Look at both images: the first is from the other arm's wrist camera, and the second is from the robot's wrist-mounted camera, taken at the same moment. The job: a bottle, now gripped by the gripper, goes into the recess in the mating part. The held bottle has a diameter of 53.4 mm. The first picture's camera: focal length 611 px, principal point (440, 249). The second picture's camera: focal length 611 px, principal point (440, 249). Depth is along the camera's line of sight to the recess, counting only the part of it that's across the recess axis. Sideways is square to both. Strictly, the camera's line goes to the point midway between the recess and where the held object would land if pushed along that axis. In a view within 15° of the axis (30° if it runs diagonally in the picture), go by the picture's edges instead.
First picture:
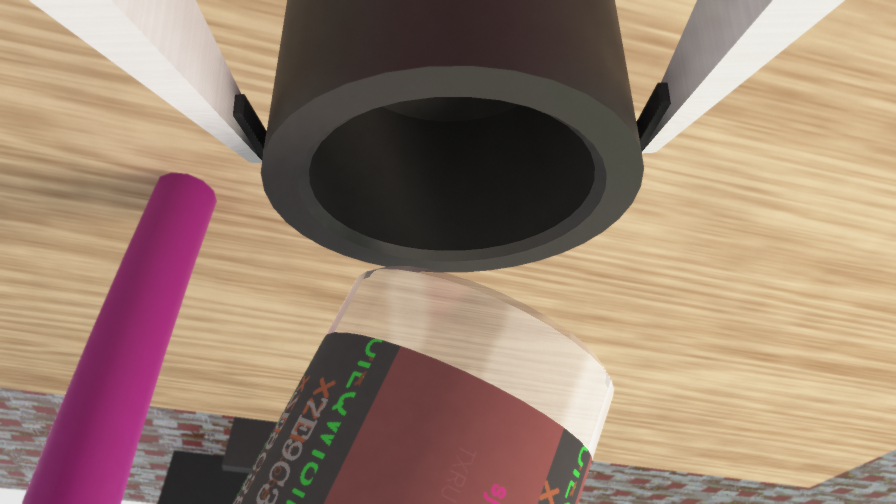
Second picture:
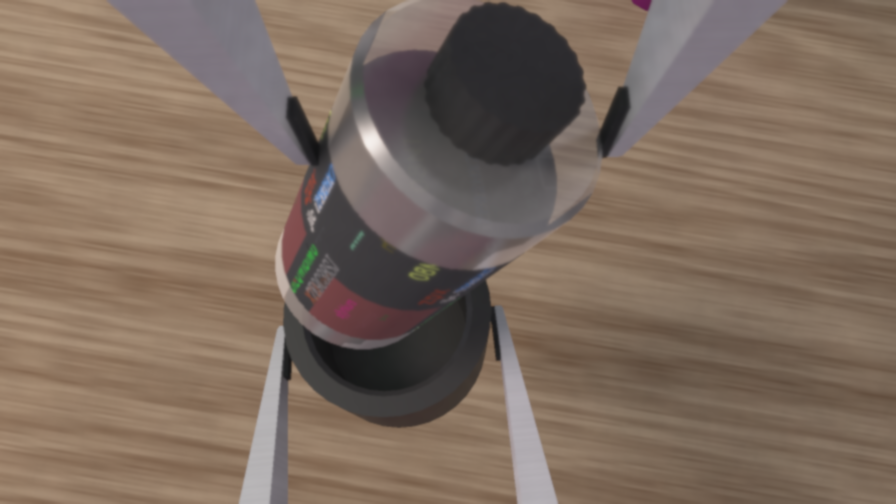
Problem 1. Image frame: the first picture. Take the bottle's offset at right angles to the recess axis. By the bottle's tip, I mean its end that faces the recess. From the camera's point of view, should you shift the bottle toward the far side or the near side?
The near side
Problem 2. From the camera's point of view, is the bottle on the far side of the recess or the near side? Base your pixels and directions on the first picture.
The far side
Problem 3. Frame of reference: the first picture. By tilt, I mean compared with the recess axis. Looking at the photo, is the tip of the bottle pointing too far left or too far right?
It's pointing too far right.
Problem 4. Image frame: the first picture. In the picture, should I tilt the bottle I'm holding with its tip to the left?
Yes
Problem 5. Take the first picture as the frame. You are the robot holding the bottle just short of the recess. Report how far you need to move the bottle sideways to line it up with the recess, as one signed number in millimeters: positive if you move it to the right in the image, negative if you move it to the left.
-5 mm
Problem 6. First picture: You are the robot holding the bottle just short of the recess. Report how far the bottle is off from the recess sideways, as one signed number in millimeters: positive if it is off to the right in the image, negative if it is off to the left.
+5 mm
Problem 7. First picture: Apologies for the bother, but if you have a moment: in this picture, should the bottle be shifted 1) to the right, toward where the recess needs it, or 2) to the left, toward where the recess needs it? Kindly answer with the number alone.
2
